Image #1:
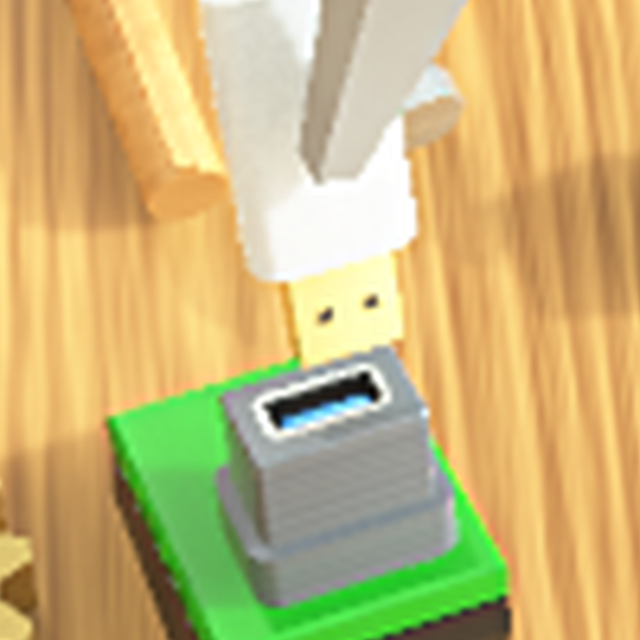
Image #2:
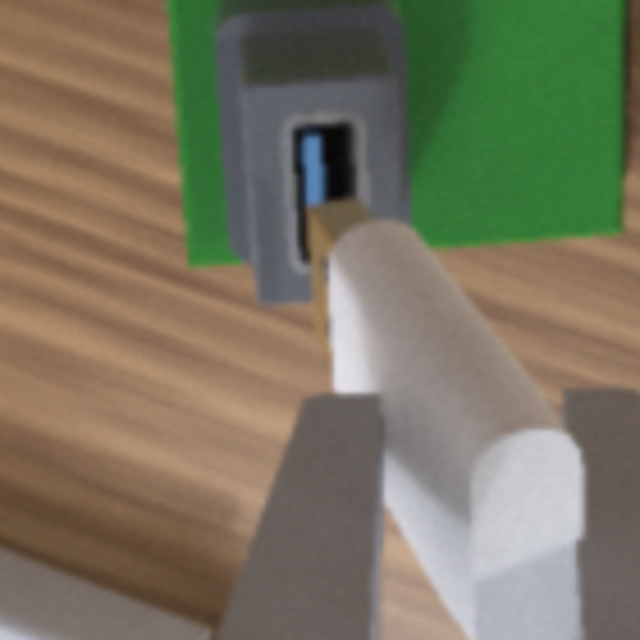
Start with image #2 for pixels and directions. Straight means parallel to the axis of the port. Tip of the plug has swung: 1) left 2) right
1

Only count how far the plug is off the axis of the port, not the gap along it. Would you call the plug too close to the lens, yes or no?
No
